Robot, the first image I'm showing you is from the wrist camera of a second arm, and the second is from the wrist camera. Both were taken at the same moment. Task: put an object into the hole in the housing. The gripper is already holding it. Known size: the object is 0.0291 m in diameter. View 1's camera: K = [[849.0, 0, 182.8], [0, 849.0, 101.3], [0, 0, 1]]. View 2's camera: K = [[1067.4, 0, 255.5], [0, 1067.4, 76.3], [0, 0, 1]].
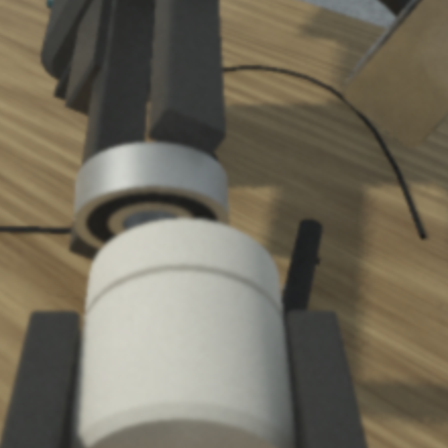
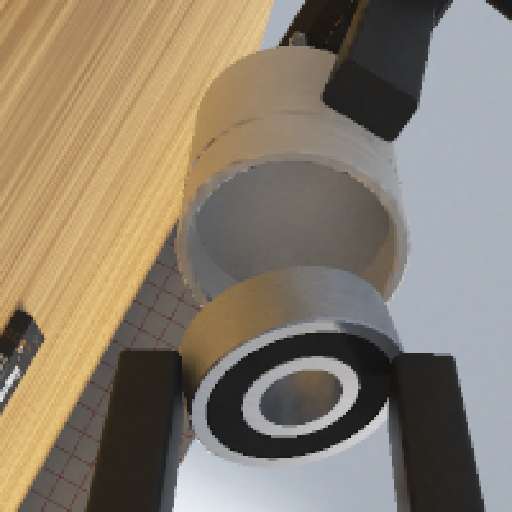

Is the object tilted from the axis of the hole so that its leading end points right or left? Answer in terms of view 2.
Left
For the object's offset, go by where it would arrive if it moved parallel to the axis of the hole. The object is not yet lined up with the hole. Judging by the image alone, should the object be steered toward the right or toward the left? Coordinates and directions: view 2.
Toward the right
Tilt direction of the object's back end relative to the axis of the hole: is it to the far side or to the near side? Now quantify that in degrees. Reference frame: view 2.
10° to the far side
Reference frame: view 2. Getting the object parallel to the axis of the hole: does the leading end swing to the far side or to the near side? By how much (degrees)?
10° to the far side
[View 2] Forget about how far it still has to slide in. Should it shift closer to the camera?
Yes
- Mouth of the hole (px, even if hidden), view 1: (184, 283)
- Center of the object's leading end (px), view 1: (151, 224)
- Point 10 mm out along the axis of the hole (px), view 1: (184, 241)
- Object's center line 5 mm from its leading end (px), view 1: (151, 200)
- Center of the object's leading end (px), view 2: (285, 344)
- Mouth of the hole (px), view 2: (292, 251)
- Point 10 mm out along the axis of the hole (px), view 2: (292, 296)
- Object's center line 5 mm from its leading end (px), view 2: (293, 373)
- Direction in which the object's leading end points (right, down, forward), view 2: [-0.21, -0.57, 0.79]
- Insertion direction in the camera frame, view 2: [0.03, -0.44, 0.90]
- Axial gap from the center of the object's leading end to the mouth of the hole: 12.1 mm
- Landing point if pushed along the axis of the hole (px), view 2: (285, 288)
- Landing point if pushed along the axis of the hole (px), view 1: (149, 274)
